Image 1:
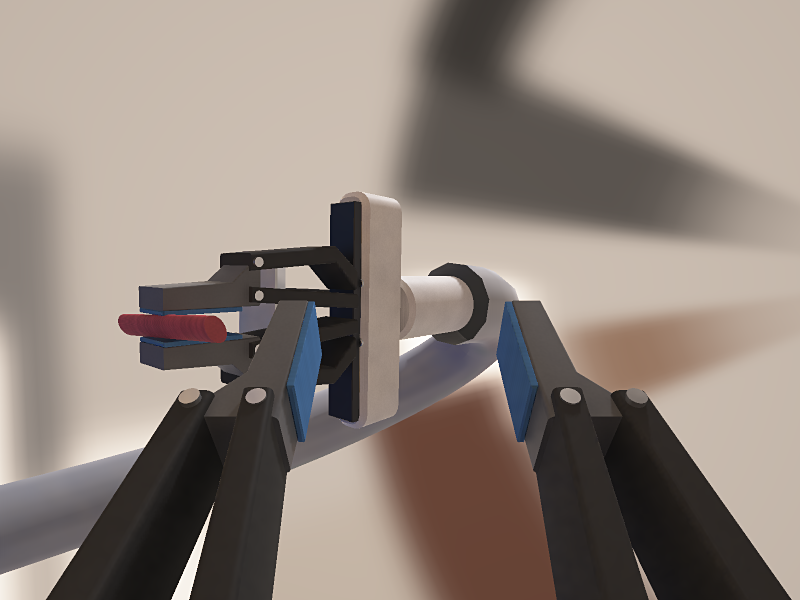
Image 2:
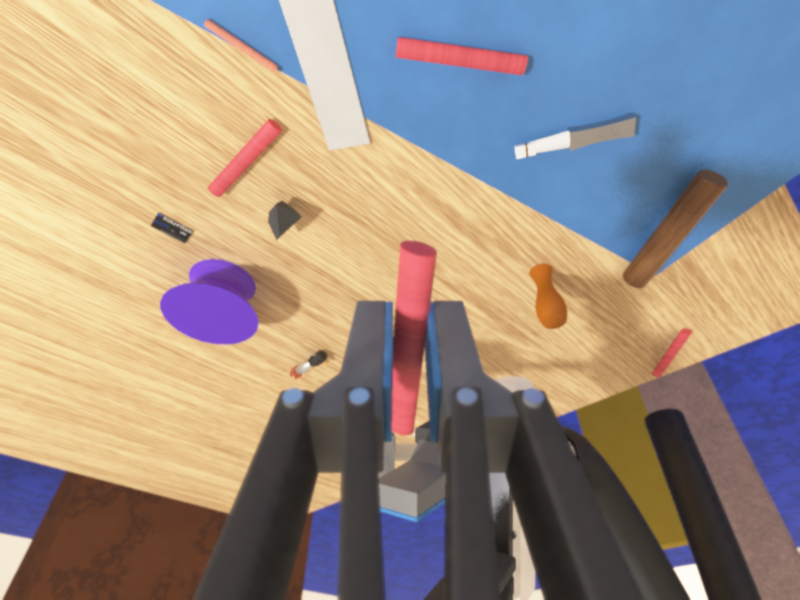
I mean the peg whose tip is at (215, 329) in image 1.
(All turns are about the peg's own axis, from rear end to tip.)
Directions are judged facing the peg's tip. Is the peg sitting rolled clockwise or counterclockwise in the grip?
counterclockwise
